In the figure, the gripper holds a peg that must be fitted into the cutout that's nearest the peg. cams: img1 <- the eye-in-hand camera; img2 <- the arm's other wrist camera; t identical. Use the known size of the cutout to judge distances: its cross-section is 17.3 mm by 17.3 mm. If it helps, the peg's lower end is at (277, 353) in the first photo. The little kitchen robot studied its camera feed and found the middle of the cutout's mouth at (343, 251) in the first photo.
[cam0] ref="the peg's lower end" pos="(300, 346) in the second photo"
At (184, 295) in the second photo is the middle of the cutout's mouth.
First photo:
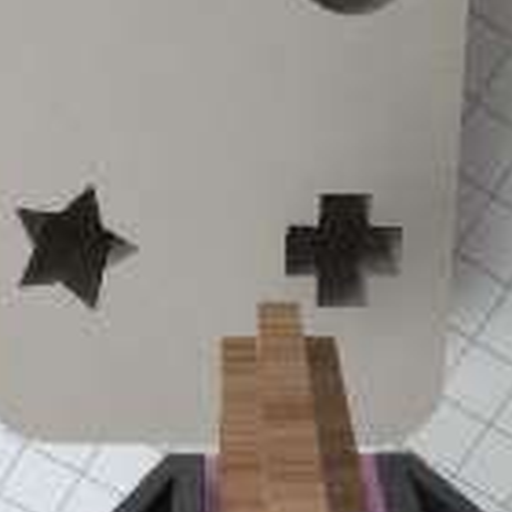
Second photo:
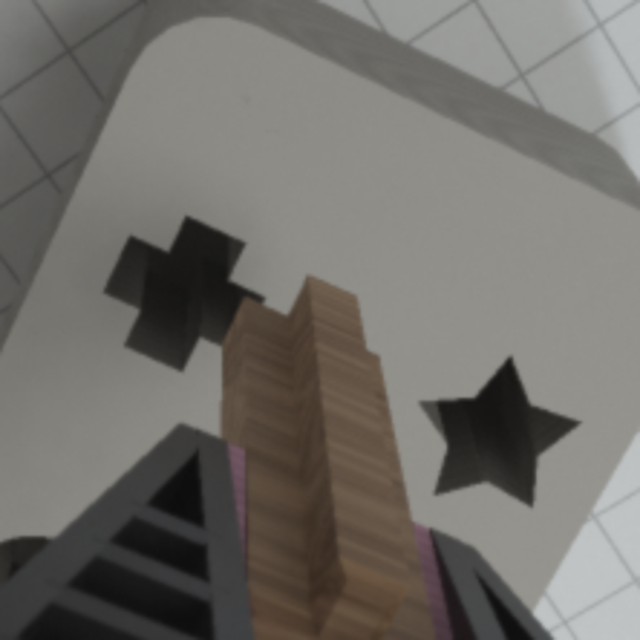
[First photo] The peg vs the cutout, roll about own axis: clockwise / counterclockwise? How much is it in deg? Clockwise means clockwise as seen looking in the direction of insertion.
counterclockwise, 1°
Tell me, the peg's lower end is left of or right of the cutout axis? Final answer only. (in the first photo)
left
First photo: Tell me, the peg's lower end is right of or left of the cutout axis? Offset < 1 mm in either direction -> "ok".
left
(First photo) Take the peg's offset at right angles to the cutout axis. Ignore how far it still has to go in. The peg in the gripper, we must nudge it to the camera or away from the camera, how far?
To the camera, 5.4 mm.
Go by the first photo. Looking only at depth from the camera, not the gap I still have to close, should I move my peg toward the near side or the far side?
Toward the near side.
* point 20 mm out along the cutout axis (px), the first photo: (353, 287)
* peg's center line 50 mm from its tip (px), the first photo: (290, 496)
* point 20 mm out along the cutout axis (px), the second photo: (180, 348)
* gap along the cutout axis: 2.66 cm
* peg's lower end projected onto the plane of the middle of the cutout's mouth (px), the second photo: (294, 275)
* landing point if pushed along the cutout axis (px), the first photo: (273, 299)
